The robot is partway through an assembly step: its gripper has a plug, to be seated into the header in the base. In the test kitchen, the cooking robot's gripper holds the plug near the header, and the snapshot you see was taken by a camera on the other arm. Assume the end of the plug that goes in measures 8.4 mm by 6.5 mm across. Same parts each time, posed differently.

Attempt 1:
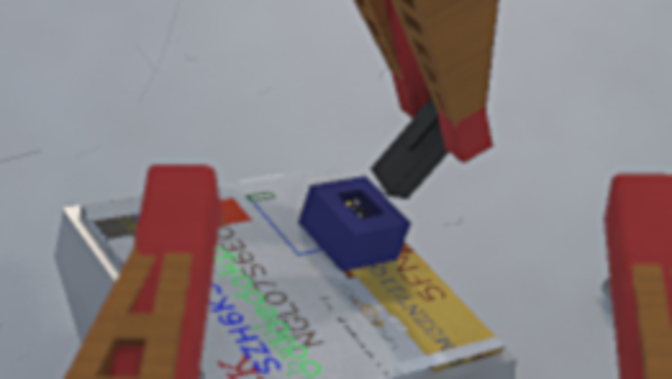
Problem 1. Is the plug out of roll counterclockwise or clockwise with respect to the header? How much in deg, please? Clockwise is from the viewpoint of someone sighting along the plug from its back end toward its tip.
1.6° clockwise
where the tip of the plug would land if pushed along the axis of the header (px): [377, 214]
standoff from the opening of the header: 8 mm

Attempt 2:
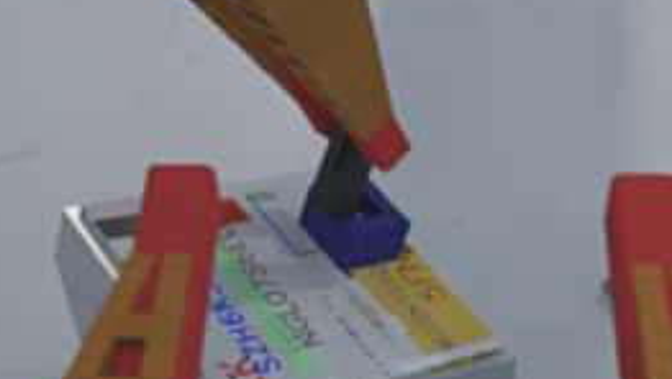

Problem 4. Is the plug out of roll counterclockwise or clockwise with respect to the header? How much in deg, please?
2.5° counterclockwise
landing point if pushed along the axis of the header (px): [329, 209]
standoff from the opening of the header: 0 mm

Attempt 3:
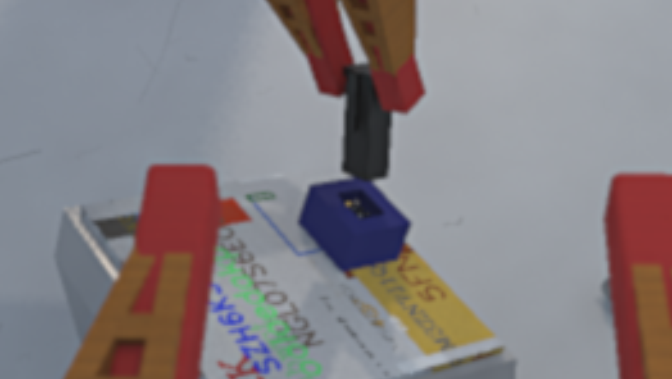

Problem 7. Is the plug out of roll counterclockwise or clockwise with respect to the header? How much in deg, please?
1.6° counterclockwise
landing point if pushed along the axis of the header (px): [358, 193]
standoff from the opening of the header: 5 mm

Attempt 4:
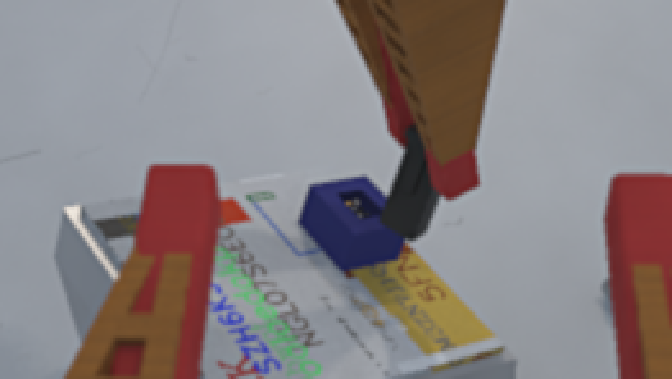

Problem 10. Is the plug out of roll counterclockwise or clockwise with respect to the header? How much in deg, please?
18.8° counterclockwise
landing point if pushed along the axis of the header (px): [397, 240]
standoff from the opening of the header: 3 mm

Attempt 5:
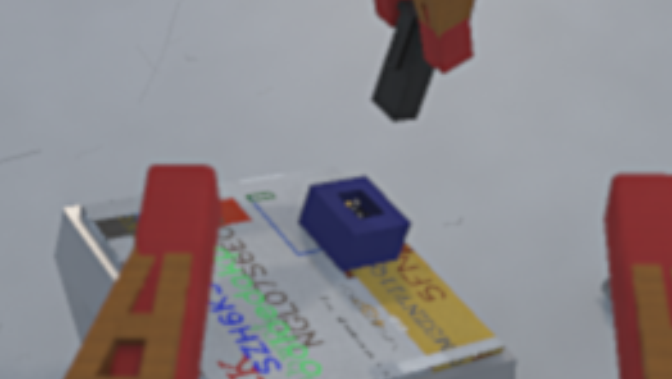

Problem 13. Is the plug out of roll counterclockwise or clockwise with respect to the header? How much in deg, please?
0.0°
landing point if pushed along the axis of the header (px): [360, 203]
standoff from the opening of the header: 23 mm
